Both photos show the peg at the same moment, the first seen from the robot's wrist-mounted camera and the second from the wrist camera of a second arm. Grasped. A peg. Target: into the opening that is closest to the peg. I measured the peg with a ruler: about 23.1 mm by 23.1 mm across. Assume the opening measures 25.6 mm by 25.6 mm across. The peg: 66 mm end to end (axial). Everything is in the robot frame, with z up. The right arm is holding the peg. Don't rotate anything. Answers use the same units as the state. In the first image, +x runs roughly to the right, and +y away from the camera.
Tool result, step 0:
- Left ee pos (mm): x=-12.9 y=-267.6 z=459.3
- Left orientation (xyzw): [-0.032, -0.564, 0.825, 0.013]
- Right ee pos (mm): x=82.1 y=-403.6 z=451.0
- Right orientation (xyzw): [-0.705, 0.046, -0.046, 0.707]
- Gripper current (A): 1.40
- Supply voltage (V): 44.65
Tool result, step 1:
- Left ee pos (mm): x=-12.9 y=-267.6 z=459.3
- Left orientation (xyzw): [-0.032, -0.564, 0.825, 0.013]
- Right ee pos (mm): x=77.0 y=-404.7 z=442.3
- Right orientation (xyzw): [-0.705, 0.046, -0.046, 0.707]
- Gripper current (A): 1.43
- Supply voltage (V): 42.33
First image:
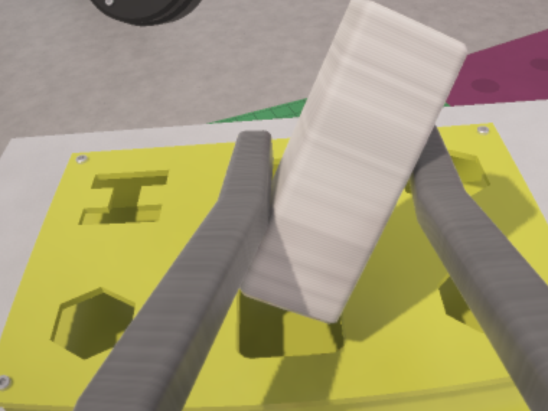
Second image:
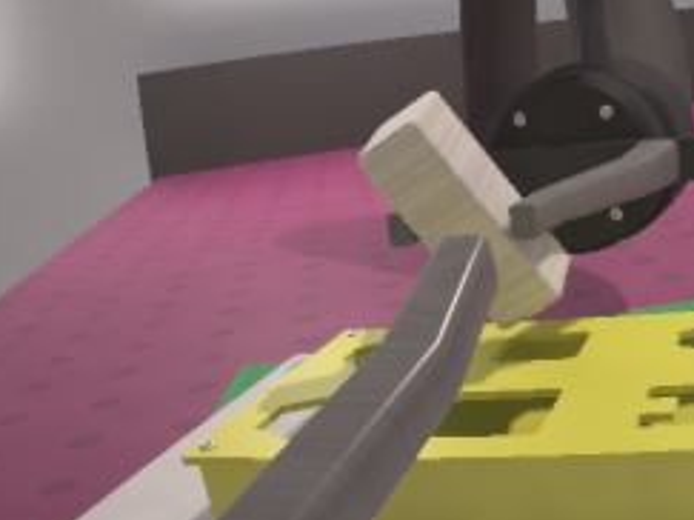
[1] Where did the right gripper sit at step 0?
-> x=82.1 y=-403.6 z=451.0
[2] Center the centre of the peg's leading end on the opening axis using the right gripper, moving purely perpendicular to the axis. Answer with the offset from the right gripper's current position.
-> x=0.1 y=4.0 z=0.0
